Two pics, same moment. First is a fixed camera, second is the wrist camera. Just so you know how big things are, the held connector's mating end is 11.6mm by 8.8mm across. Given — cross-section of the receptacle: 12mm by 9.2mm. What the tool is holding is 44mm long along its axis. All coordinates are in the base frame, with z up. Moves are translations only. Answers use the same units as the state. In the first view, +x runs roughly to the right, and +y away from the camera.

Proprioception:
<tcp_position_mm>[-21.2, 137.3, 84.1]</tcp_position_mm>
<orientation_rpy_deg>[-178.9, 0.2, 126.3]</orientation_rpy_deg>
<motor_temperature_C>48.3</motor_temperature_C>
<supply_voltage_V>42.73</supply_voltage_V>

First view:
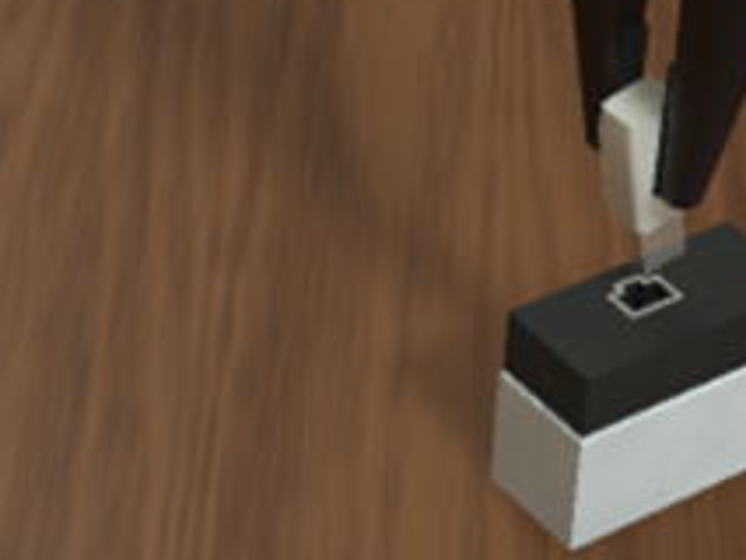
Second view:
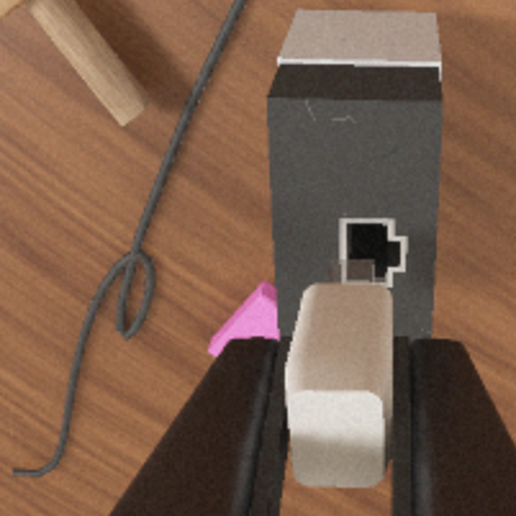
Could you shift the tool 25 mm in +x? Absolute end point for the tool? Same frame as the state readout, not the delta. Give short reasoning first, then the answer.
Now at [-21.2, 137.3, 84.1]
Move by [25.0, 0.0, 0.0]
x: -21.2 + 25.0 = 3.8
y: 137.3 + 0.0 = 137.3
z: 84.1 + 0.0 = 84.1
=> [3.8, 137.3, 84.1]
